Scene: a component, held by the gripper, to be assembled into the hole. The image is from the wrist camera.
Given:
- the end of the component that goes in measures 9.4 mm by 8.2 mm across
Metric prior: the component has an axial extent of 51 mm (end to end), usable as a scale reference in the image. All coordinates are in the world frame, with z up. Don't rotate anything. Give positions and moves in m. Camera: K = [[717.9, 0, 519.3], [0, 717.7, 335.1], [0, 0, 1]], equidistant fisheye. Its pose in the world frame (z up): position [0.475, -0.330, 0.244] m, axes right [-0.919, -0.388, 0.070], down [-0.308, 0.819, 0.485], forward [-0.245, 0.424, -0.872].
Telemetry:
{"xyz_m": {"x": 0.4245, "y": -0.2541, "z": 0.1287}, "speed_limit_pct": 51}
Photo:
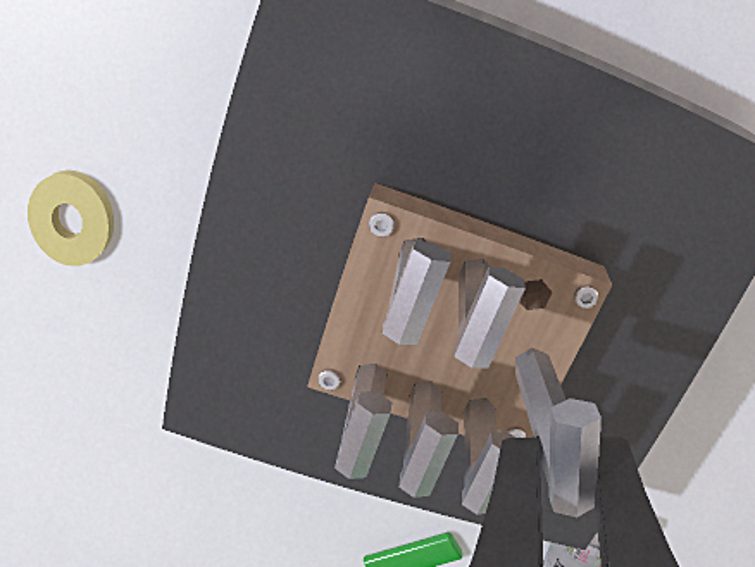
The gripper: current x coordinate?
0.4245
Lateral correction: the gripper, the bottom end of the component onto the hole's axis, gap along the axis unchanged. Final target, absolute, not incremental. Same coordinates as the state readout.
{"x": 0.4245, "y": -0.2611, "z": 0.1287}
